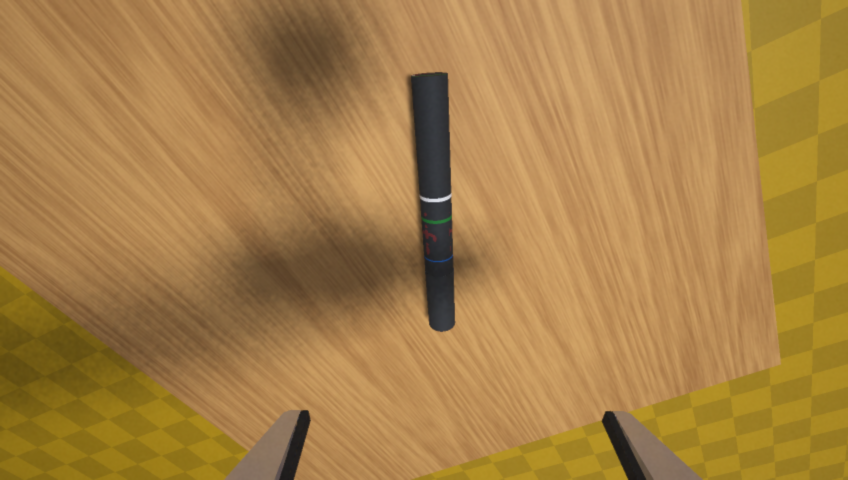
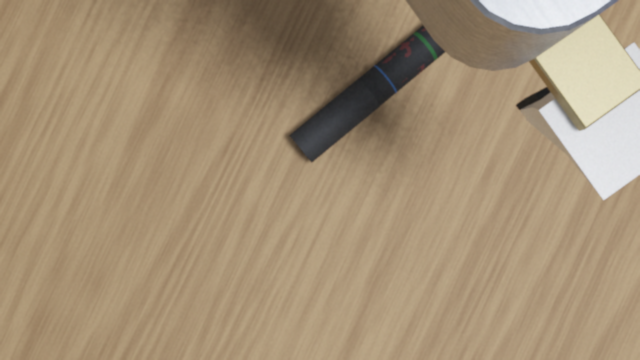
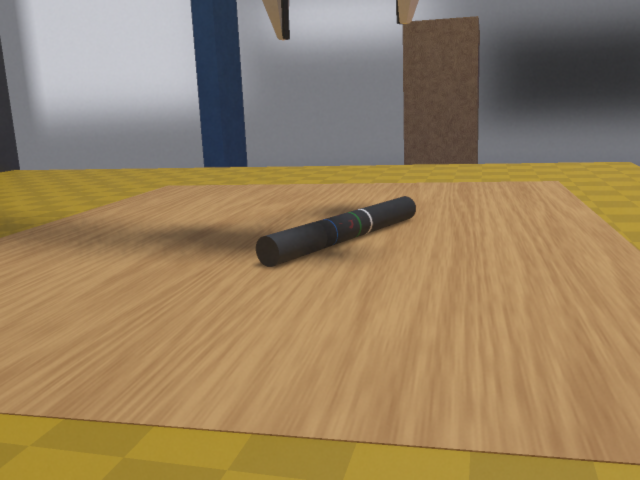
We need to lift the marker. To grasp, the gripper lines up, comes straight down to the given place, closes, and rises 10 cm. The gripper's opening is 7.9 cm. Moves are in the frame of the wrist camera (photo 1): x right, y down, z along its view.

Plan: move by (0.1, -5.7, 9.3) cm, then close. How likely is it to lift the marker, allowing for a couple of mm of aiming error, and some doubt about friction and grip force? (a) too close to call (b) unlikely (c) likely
a

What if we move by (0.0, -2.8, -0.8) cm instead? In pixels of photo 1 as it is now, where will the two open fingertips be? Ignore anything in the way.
(299, 318) and (618, 319)

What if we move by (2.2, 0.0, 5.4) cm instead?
(403, 353) and (593, 354)

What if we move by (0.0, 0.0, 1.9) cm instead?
(328, 386) and (573, 387)

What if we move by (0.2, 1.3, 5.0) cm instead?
(352, 388) and (548, 389)
